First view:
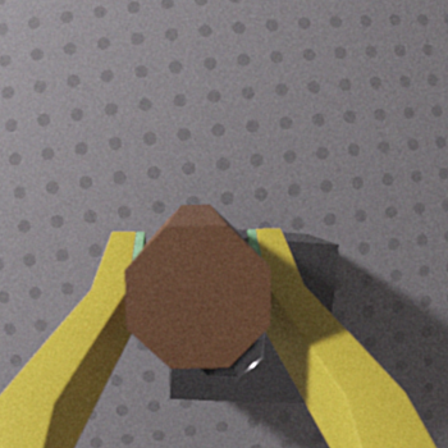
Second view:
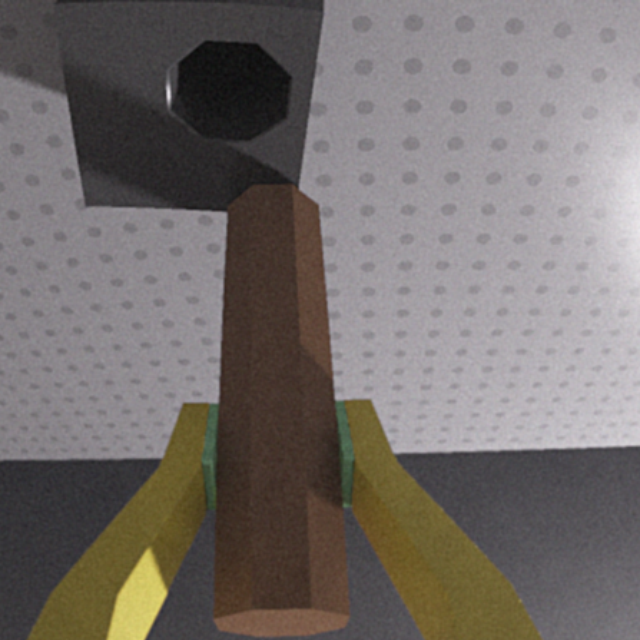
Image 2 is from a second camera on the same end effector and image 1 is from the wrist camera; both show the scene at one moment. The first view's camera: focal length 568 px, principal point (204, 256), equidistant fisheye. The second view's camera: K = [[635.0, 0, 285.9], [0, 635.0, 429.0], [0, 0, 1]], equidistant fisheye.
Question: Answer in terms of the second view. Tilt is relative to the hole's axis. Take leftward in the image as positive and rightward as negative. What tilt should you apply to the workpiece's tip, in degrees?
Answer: -3.1°

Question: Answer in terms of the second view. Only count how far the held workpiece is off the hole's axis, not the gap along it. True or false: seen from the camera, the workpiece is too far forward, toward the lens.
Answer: False

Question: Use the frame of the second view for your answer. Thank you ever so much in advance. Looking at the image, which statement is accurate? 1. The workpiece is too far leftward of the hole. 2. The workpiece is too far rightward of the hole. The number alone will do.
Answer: 2
